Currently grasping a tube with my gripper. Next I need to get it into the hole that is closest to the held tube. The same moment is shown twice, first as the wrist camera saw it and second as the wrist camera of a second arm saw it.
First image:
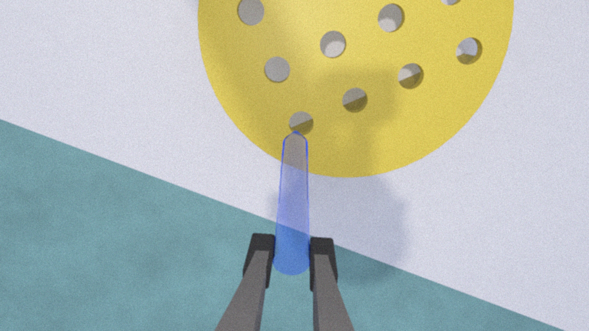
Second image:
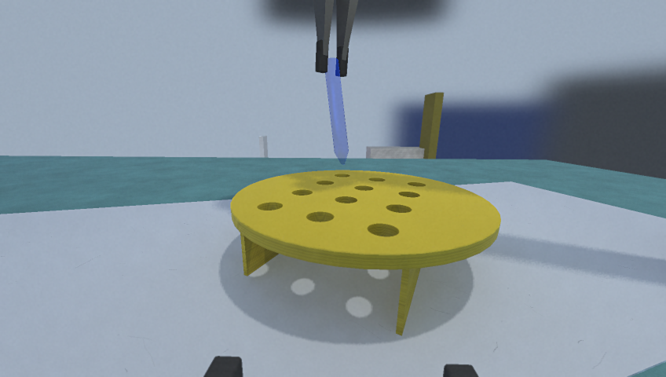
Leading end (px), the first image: (295, 133)
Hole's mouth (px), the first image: (301, 123)
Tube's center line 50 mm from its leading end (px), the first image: (294, 182)
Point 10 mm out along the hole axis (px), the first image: (301, 127)
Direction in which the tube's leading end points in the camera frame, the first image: [0.02, -0.56, 0.83]
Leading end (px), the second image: (343, 164)
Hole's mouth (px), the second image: (342, 175)
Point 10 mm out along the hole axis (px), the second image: (342, 165)
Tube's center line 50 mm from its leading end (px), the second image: (337, 114)
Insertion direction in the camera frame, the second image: [-0.02, 0.97, 0.26]
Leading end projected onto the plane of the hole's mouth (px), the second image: (342, 174)
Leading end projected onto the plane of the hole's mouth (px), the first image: (295, 128)

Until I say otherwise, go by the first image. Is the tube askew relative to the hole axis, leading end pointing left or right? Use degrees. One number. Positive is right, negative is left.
1

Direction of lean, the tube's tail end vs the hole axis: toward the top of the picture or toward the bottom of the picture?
Down

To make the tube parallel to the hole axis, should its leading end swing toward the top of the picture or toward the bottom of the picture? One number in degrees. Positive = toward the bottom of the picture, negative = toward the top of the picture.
14

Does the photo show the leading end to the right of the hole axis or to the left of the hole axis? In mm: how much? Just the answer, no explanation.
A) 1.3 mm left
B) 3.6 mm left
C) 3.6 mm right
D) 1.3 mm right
B

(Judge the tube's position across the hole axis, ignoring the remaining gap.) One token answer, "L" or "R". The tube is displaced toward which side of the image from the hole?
L

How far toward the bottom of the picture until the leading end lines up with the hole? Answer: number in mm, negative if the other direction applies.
-3.2

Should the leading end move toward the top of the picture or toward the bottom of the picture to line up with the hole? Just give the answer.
Up

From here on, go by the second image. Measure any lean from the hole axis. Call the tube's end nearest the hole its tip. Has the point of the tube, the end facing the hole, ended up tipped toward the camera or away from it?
Toward the camera

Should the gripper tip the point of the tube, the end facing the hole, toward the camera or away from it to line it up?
Away from it
